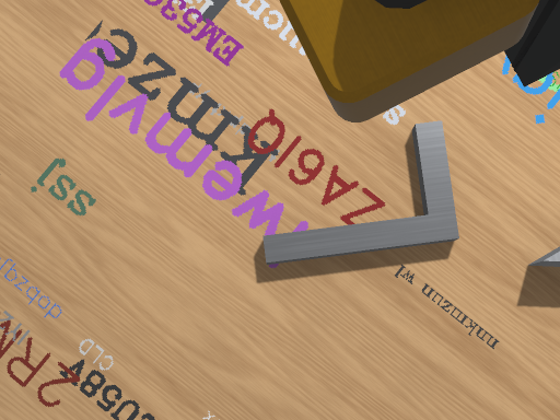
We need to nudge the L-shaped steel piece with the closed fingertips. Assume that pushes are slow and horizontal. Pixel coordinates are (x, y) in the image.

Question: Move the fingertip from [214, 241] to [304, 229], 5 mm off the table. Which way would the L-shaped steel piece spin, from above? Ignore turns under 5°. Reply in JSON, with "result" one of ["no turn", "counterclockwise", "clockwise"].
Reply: {"result": "no turn"}
